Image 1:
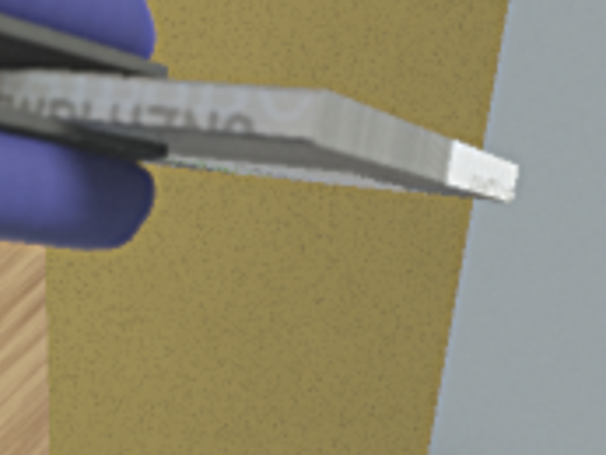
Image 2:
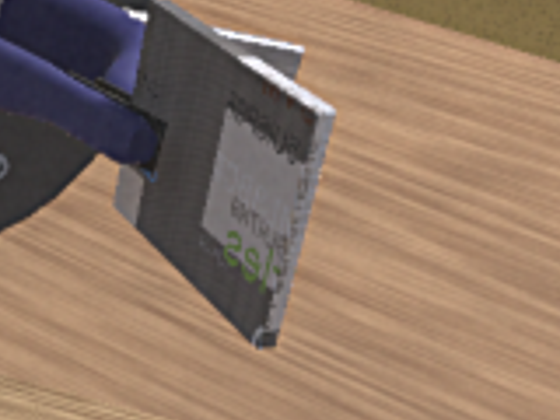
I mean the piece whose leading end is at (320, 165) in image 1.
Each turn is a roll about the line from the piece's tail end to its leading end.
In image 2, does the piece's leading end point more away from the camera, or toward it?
Toward
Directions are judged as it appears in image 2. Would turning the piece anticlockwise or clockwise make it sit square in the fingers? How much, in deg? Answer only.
Clockwise, 10°
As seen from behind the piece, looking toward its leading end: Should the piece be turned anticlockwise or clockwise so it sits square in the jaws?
Anticlockwise
